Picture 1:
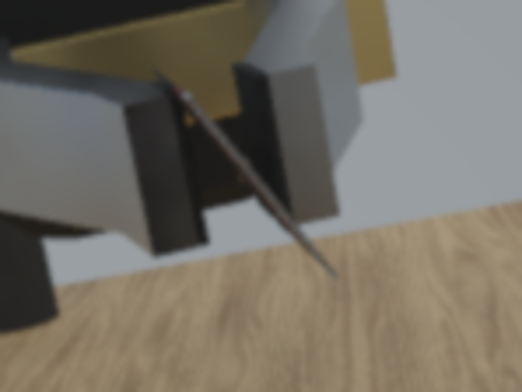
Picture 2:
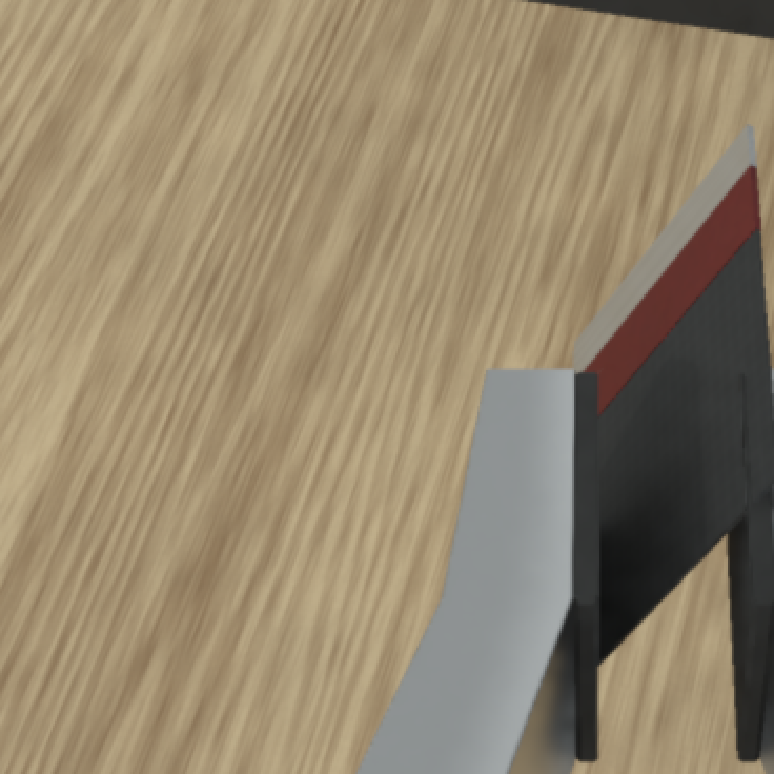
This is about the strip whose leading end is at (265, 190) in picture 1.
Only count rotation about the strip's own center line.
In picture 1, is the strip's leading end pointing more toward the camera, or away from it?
Toward
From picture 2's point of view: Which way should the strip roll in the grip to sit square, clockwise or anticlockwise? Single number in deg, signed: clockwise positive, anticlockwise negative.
-28
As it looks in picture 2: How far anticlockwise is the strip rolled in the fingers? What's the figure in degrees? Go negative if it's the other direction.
-28
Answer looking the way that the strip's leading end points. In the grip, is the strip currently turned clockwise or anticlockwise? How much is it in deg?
Clockwise, 28 degrees
